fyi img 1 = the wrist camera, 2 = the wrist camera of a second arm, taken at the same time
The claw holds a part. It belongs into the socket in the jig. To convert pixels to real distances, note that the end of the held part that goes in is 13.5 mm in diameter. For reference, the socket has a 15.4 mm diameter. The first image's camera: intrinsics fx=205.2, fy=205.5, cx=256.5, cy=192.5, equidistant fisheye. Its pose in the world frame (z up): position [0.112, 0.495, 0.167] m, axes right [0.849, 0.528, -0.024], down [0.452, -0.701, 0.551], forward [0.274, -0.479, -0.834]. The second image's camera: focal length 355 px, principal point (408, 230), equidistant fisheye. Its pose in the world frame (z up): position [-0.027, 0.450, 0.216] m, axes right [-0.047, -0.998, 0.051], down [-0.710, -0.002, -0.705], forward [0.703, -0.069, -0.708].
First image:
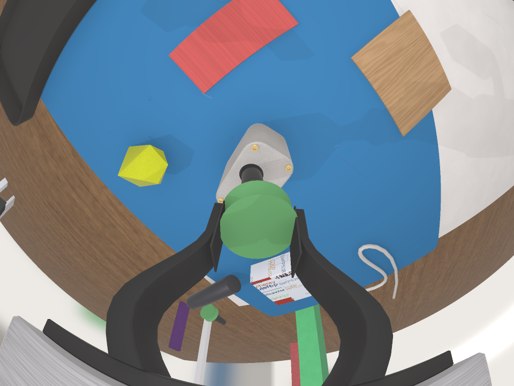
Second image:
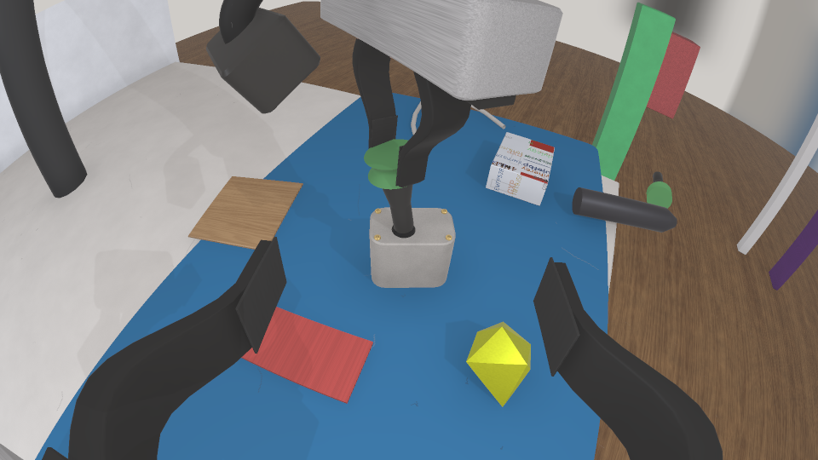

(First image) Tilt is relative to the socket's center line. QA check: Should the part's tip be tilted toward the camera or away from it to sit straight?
The tip should be tilted 7° toward the camera.
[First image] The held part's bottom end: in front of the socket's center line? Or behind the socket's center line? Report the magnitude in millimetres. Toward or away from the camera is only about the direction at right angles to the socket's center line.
0 mm
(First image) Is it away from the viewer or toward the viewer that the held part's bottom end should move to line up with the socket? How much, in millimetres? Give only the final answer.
0 mm
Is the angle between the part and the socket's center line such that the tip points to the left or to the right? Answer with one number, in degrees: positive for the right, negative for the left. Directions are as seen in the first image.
-5
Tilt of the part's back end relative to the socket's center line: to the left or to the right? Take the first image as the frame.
Right
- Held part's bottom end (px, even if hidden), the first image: (251, 176)
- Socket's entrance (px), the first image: (251, 174)
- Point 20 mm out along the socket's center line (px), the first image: (249, 191)
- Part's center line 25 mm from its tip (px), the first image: (254, 194)
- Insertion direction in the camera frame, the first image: [0.02, -0.55, 0.83]
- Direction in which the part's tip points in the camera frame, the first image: [-0.08, -0.45, 0.89]
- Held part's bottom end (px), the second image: (403, 226)
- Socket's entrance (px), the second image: (403, 229)
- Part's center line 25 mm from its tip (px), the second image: (399, 197)
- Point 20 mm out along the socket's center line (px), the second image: (404, 207)
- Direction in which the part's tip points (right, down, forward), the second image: [0.10, 0.71, 0.69]
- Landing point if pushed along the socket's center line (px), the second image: (403, 228)
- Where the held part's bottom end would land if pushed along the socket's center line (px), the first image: (251, 175)
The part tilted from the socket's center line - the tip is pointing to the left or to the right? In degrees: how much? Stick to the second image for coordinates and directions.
9 degrees right
